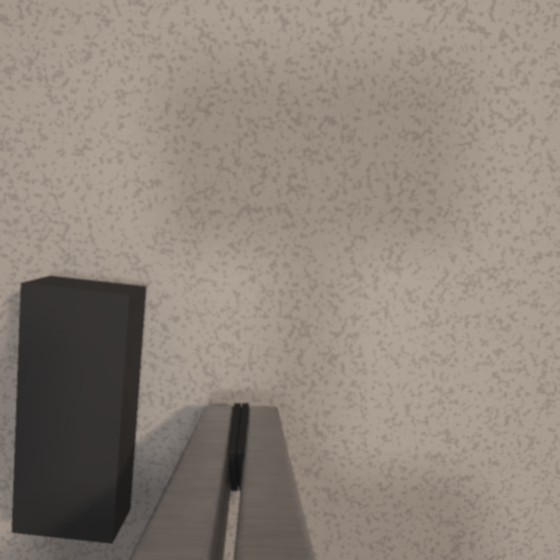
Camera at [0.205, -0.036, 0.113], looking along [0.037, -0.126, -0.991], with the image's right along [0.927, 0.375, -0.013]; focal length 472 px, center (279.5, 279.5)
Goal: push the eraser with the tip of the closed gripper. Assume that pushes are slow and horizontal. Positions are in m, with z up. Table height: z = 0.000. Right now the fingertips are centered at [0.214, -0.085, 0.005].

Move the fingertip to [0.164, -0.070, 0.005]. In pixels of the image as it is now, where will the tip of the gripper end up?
[65, 286]

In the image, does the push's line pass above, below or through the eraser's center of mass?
Above it

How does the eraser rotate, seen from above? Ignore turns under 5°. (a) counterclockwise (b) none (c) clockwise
a
